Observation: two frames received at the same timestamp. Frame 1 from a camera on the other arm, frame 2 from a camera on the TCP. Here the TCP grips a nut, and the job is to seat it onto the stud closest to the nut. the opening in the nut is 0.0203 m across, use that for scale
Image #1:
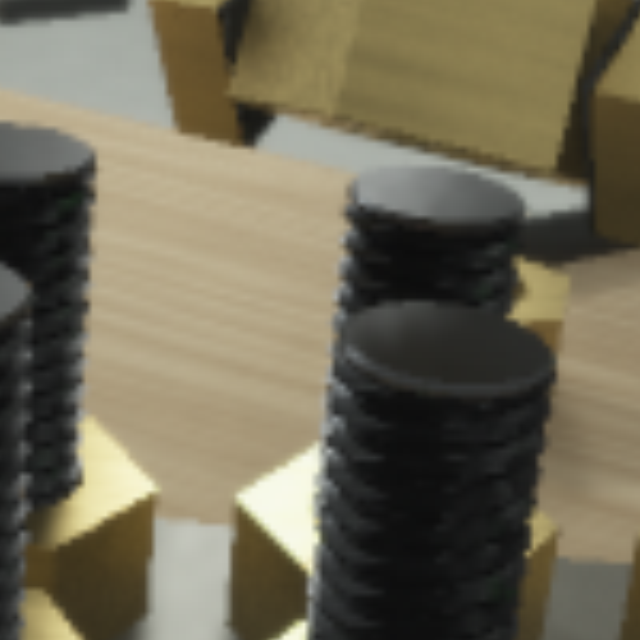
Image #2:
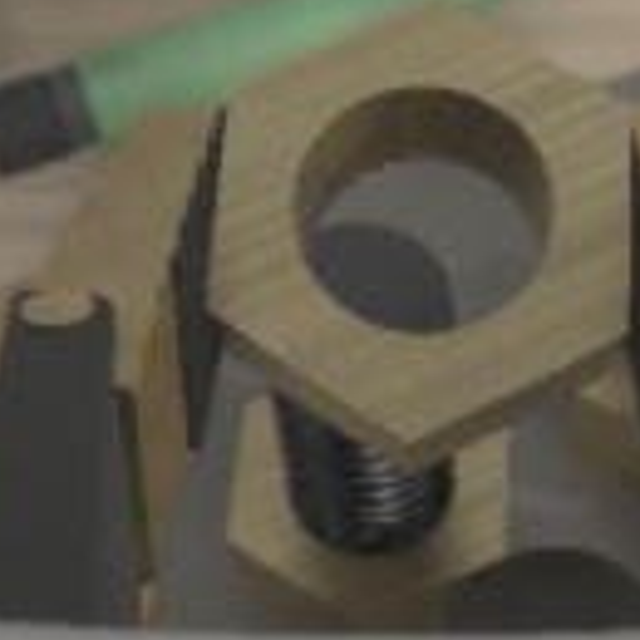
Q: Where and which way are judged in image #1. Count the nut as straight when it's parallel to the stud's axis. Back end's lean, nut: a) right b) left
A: a
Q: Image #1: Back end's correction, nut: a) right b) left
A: b
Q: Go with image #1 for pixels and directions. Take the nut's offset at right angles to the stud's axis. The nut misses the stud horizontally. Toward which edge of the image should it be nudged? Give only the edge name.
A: right
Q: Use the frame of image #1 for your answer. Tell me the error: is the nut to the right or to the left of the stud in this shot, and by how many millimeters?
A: To the left, 3.8 millimeters
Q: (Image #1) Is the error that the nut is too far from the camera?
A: Yes
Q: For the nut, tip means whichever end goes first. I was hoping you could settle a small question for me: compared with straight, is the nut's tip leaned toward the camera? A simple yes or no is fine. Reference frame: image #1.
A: Yes
